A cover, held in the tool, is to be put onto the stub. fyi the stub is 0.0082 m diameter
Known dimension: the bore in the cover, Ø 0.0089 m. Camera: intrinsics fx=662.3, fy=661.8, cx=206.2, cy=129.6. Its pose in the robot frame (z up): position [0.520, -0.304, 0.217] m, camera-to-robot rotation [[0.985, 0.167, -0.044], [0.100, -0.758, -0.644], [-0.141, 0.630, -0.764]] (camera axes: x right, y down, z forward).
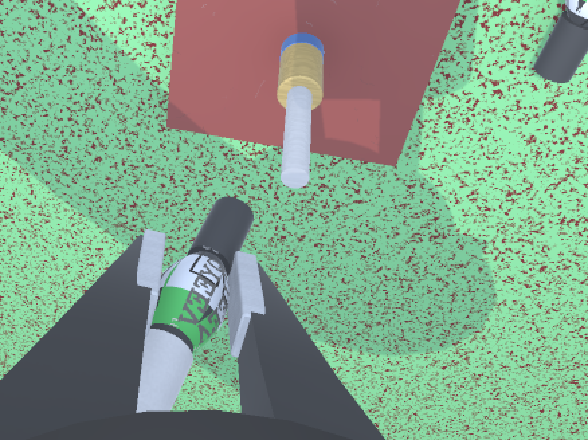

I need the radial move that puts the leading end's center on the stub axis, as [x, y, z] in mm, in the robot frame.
[15.6, 13.9, 0.0]
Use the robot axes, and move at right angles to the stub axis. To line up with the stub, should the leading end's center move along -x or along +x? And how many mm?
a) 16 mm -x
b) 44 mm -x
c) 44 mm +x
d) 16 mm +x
d
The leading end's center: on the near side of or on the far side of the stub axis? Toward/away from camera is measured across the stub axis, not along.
Far side
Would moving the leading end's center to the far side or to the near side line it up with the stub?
Near side
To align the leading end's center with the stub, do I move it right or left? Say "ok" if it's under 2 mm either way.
Right
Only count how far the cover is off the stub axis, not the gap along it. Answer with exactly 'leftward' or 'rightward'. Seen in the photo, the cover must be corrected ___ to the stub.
rightward
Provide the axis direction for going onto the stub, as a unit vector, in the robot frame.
[0.00, 0.00, -1.00]
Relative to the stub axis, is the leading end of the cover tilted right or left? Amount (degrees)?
Right, 13 degrees
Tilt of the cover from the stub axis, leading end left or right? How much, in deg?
Right, 13 degrees
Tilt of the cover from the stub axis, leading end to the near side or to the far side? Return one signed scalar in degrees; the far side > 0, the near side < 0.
3
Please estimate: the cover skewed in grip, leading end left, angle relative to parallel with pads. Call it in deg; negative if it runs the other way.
-15
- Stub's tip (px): (294, 178)
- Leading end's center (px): (233, 212)
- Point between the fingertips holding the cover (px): (196, 260)
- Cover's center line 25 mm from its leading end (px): (203, 272)
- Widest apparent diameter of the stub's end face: 29 px
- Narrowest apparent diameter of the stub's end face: 21 px
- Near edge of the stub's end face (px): (296, 167)
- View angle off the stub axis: 43 degrees
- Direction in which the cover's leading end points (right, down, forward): [0.35, -0.55, 0.75]
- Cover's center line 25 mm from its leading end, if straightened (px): (223, 279)
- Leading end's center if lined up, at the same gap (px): (294, 188)
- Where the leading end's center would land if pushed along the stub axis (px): (235, 202)
